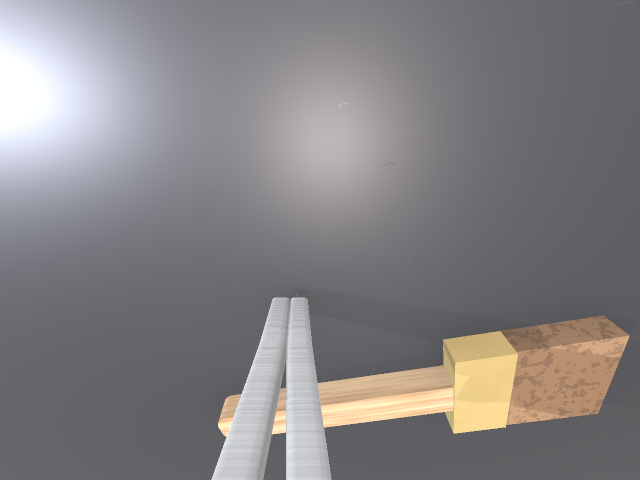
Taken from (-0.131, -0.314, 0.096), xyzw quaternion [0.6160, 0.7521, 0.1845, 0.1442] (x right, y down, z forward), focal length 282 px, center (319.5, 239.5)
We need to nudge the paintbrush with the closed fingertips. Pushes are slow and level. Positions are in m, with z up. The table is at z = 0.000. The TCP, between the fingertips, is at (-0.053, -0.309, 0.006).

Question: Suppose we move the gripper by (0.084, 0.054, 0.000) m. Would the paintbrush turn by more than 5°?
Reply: Yes.

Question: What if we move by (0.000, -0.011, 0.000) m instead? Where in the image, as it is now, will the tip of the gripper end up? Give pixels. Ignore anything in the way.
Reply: (264, 303)
